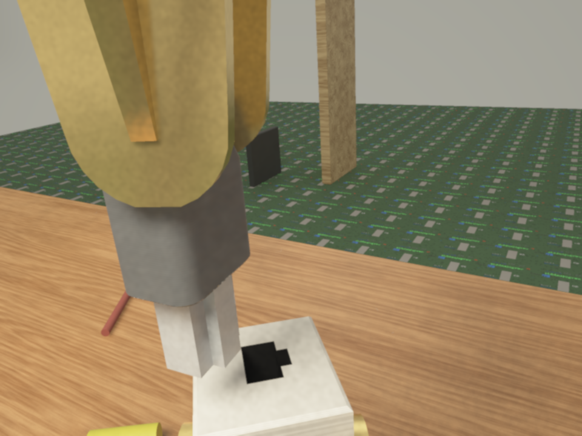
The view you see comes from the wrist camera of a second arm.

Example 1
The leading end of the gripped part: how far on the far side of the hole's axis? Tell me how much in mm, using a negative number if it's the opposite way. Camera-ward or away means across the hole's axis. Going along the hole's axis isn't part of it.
-9.2
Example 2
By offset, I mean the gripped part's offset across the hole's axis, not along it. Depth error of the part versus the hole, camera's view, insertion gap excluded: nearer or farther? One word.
nearer
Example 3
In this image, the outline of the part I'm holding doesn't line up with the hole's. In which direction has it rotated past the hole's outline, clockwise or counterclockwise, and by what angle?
Clockwise, 36°.
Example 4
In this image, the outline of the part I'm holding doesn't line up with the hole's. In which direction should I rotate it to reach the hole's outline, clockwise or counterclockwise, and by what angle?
Counterclockwise, 36°.
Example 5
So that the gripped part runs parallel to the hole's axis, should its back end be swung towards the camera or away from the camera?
Away
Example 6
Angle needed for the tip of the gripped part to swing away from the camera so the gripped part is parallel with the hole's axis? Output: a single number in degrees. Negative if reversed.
-3
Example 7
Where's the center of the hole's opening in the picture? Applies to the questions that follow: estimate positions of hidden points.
(261, 361)
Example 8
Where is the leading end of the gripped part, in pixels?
(205, 352)
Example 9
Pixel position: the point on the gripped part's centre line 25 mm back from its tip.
(182, 214)
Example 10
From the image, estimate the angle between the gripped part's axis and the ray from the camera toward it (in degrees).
53°
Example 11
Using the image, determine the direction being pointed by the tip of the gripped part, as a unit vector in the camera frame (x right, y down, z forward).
[0.07, 0.92, 0.38]
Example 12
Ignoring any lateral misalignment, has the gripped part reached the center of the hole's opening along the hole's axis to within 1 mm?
No
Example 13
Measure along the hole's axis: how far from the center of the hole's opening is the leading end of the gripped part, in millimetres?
10.5 mm
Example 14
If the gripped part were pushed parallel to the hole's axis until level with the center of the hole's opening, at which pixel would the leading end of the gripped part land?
(213, 402)
